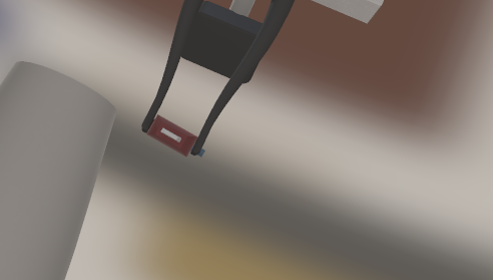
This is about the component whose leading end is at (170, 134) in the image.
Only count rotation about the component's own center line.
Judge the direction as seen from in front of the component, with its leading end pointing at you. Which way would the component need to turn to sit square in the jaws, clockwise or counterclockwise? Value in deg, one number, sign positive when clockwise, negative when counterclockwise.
-5

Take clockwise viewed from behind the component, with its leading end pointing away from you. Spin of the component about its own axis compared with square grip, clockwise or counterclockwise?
Counterclockwise
